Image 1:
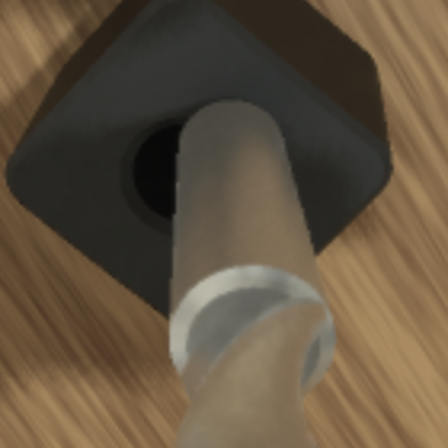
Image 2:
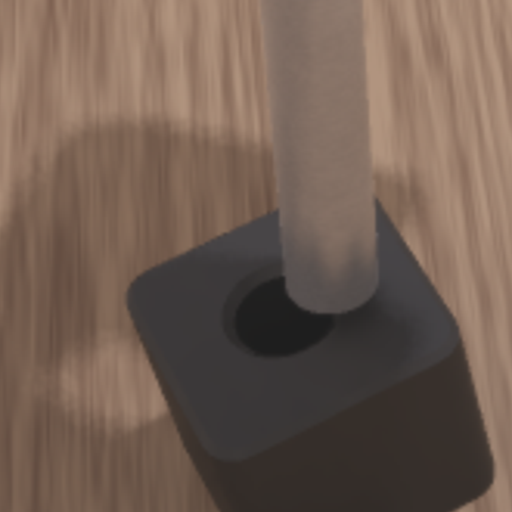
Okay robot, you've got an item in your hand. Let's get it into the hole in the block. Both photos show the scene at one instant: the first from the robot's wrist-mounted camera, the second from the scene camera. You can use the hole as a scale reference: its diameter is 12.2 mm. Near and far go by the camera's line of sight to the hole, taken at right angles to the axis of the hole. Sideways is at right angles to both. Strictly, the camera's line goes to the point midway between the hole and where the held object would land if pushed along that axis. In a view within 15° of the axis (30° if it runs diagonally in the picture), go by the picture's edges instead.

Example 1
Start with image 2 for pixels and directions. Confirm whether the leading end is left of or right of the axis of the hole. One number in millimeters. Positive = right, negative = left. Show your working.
Leading end at (332, 286), hole at (282, 308)
Gap along the axis ≈ 0.9 mm
Pushed straight in, it lands at (334, 290)
Its miss has a component of 54.8 px right
Scale that way ≈ 8.38 px/mm
Offset = 54.8 / 8.38 = 6.5 mm
Answer: 6.5

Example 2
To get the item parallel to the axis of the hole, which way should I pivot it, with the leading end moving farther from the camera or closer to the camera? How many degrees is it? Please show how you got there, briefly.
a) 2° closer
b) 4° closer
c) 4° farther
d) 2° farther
If it were straight, the item would be seen about 39° from end-on
It's seen about 43° from end-on
Its back end leans 43 - 39 = 4° farther from the camera, so its leading end points closer to the camera
Answer: c

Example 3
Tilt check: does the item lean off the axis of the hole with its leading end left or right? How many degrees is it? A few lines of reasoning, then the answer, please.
Leading end at (332, 286)
30 mm back along its center line: (319, 110)
If it were straight, that would be at (283, 129)
The difference has a component of 40.2 px right
At about 8.9 px/mm, that's 40.2 / 8.9 = 4.5 mm
Its back end leans asin(4.5 / 30) = 9° that way, so its leading end points left
Answer: left, 9°

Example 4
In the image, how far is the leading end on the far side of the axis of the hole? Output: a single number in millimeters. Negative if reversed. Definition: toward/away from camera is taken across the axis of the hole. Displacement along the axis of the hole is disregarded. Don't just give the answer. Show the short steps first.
Image 2: leading end at (332, 286), hole at (282, 308)
Image 1: leading end at (231, 148), hole at (186, 179)
Let g be the gap along the axis, d the offset away from image 2's camera, and s the offset to the right in image 2
s ≈ 6.5 mm
In image 2 it looks 0.6 mm out along the axis: 0.63 g + 0.78 d - 0.01 s = 0.6
In image 1 it looks -4.4 mm out along the axis: 0.42 g - 0.56 d - 0.71 s = -4.4
Solving: g = 0.8 mm, d = 0.2 mm
Answer: 0.2

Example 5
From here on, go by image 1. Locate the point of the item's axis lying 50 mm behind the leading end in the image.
(251, 326)

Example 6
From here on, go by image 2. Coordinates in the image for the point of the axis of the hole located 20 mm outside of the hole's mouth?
(248, 207)

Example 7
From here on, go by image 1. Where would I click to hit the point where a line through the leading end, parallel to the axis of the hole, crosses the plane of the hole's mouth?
(231, 144)

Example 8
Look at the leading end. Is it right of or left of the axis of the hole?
right

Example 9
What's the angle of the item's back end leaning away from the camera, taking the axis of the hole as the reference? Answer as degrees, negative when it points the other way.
-8

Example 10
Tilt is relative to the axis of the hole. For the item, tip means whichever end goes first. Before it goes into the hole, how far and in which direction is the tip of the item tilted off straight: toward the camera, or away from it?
8° away from the camera

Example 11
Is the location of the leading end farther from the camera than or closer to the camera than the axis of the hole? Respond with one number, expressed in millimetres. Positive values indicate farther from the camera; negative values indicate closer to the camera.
-5.1

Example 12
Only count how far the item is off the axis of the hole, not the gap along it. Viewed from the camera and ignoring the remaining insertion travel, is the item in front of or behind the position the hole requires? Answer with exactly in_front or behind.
in_front
